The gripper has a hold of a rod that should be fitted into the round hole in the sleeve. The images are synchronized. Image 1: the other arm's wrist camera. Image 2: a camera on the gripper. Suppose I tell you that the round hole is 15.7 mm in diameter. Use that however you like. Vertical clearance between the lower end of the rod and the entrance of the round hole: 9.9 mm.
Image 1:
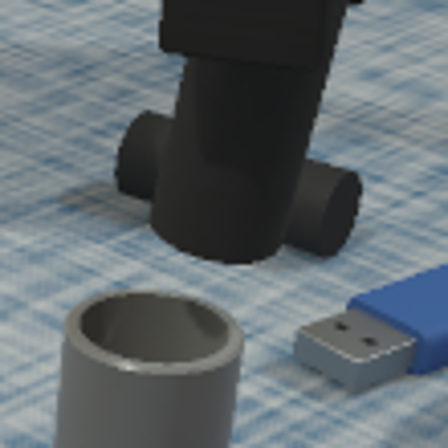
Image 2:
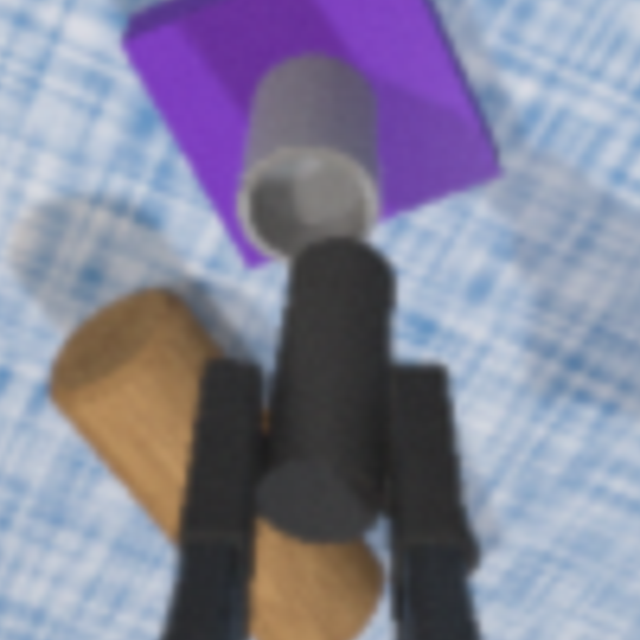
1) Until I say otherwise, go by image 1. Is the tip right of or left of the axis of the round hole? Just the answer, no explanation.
right

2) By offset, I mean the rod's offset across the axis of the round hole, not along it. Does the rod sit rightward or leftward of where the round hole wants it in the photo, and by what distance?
Rightward, 4.9 mm

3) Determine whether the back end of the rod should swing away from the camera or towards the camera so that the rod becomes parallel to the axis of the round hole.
away

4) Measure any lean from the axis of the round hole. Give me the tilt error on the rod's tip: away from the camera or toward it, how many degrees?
Away from the camera, 4°

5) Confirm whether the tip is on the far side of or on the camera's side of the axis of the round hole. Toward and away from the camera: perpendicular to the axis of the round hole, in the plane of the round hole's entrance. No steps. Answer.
far side

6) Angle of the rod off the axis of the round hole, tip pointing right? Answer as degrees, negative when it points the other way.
-6

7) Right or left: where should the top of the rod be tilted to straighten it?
left
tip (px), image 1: (215, 229)
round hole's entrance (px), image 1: (154, 327)
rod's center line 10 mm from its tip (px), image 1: (237, 141)
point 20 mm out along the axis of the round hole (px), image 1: (175, 145)
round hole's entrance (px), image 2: (308, 210)
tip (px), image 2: (342, 279)
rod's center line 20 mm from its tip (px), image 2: (330, 393)
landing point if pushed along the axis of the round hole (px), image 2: (343, 237)
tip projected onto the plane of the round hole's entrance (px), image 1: (204, 316)

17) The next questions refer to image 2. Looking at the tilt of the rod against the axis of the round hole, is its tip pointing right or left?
right
